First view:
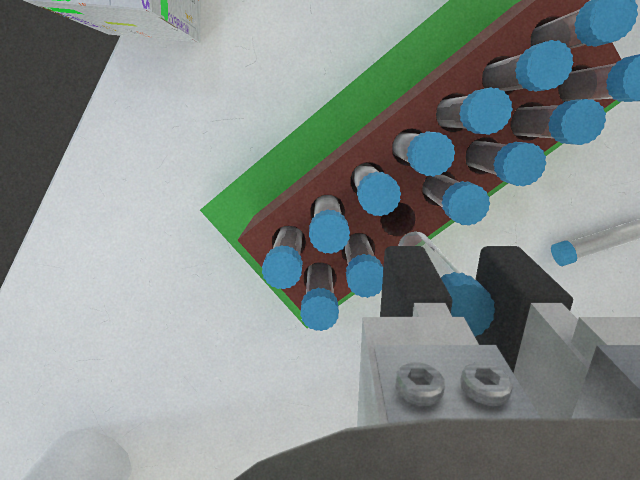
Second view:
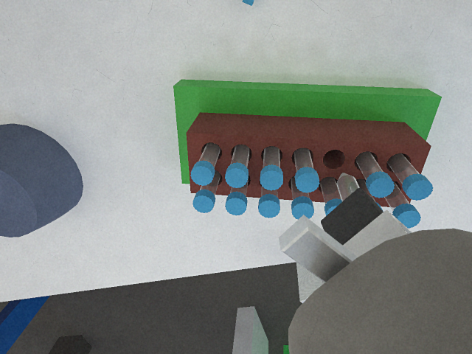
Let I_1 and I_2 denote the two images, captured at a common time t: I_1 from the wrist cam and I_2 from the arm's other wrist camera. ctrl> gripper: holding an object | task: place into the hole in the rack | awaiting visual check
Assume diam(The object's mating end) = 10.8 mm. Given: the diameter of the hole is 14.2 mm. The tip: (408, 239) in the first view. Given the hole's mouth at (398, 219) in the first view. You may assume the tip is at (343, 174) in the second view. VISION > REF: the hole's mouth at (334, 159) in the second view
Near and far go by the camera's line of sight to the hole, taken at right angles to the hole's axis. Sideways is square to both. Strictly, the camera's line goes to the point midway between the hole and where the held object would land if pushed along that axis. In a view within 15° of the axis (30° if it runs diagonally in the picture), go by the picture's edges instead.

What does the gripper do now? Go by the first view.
Shift the object 2 mm up in the image. Then push it straight in.
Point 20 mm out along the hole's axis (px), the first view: (408, 233)
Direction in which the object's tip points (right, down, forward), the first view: [0.00, -0.27, 0.96]
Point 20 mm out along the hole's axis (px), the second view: (339, 174)
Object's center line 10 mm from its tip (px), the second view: (346, 183)
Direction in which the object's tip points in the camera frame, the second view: [0.11, -0.51, 0.85]
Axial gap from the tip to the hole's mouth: 22 mm
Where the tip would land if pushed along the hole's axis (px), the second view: (336, 158)
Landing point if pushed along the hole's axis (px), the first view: (397, 223)
